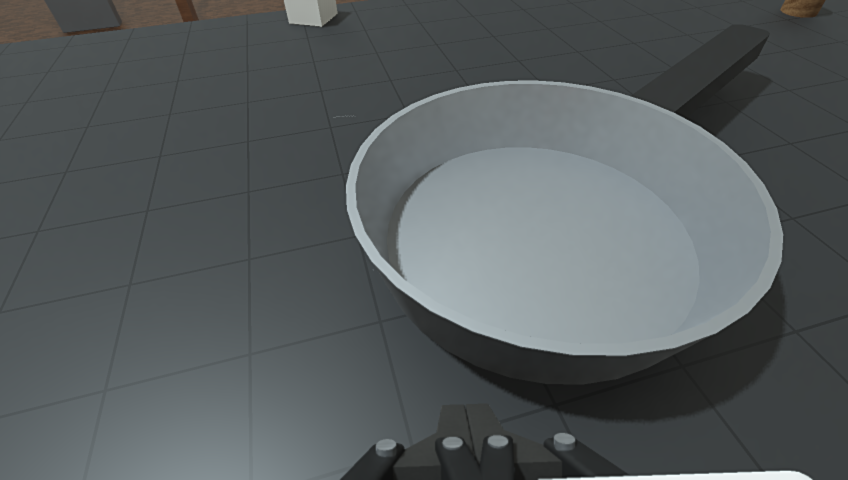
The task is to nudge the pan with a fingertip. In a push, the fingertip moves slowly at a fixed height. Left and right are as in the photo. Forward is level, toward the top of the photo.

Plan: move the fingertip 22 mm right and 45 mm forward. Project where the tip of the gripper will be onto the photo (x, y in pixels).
[519, 293]

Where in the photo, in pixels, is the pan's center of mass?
[554, 206]

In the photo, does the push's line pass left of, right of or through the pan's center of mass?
Through it

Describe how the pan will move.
It slides along with almost no turn.
